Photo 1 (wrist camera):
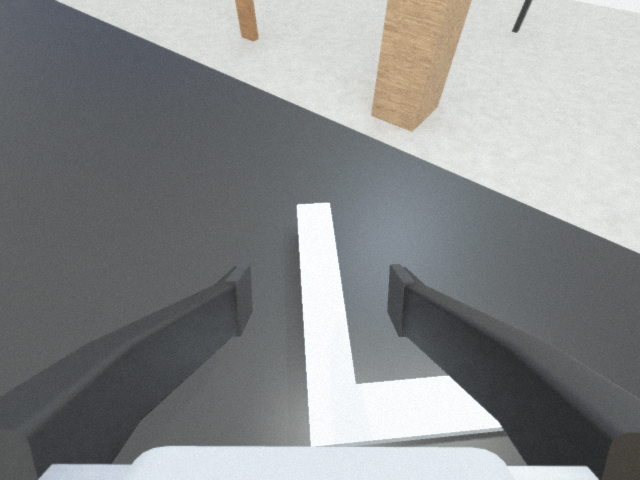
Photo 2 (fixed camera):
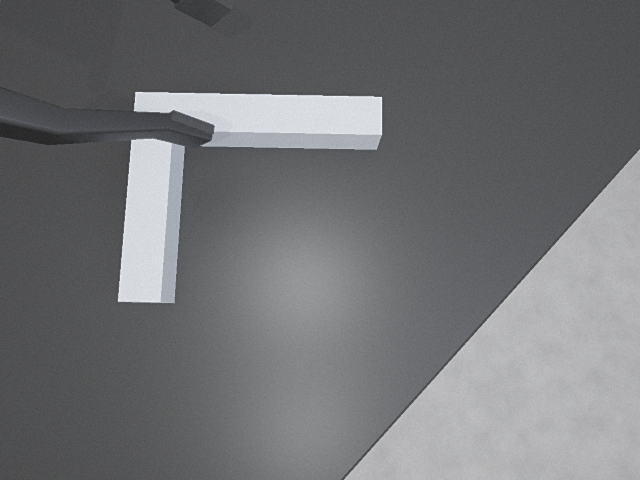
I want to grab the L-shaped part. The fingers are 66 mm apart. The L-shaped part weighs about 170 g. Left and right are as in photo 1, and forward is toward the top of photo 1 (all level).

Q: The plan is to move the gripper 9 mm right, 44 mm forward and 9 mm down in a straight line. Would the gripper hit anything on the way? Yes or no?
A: No
